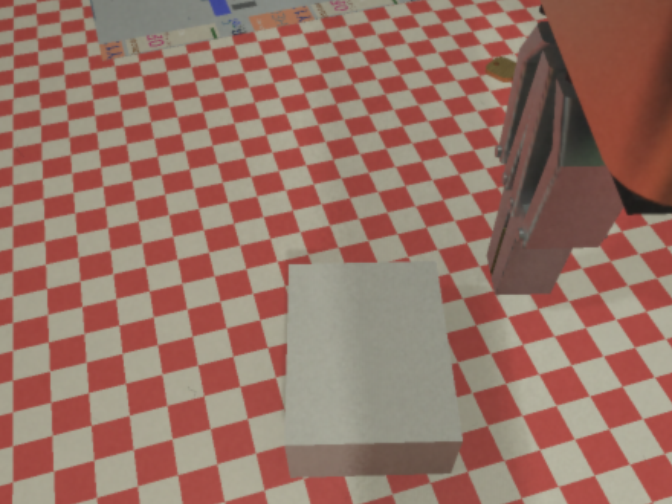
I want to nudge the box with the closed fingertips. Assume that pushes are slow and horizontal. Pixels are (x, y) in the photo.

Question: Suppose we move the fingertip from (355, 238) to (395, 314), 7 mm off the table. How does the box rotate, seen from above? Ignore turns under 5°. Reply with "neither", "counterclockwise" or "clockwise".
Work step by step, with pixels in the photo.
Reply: In the photo, it goes mostly down.
The center of mass is at (366, 364). Projected to the push's height, it's at (365, 374).
The push's line passes right of the center of mass.
Pushing down, right of the center of mass, turns it clockwise.
Answer: clockwise
